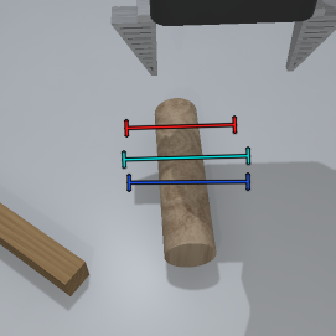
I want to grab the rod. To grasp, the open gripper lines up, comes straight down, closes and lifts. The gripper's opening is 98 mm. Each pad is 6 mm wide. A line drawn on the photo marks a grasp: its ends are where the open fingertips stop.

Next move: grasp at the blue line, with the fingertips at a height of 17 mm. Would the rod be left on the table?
No
